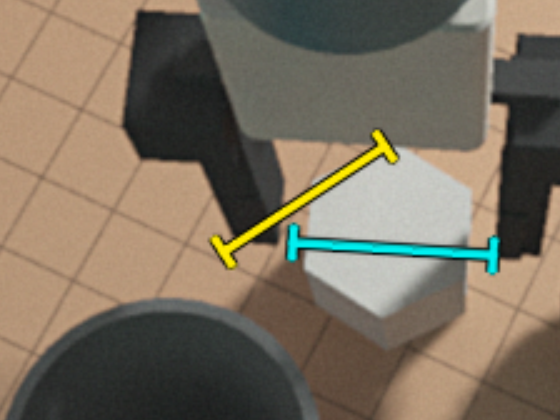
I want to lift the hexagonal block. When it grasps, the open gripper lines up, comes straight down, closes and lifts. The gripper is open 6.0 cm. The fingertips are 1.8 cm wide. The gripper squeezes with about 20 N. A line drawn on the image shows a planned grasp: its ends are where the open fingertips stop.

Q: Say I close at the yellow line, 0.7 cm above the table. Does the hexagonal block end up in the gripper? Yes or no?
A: No
